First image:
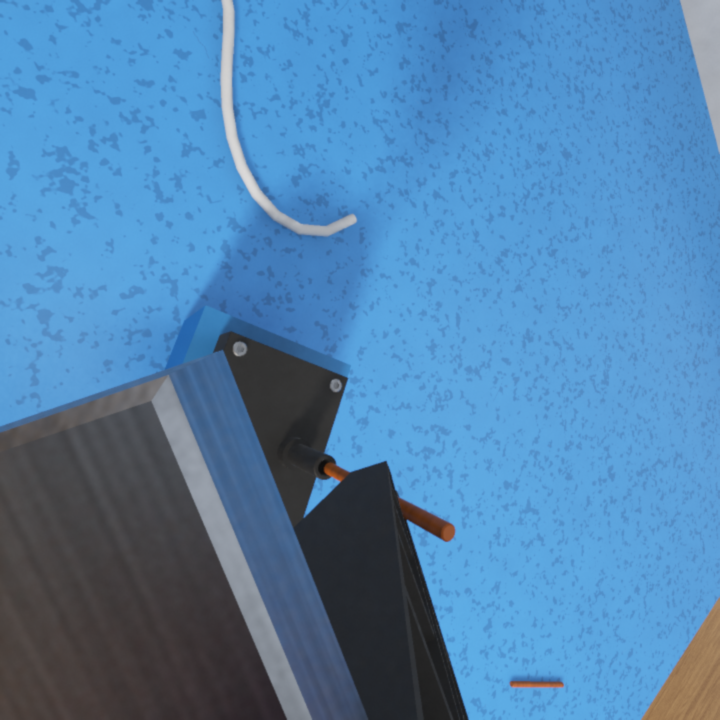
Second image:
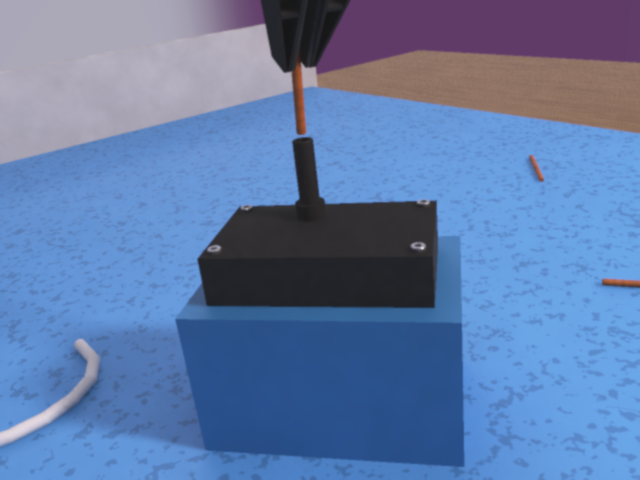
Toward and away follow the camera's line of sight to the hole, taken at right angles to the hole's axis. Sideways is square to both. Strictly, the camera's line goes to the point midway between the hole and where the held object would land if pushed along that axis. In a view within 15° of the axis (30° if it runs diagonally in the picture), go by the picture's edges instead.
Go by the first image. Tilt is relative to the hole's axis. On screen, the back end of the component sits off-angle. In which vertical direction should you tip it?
Up
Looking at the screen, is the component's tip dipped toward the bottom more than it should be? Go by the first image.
No
